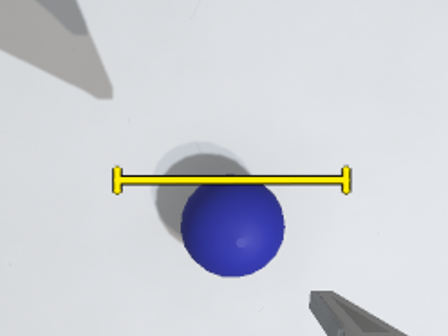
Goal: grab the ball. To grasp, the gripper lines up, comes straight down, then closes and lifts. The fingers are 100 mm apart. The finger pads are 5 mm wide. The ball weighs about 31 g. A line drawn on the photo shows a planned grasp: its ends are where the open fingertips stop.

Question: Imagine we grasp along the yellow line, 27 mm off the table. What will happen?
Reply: A finger catches its edge, and pushes it aside.
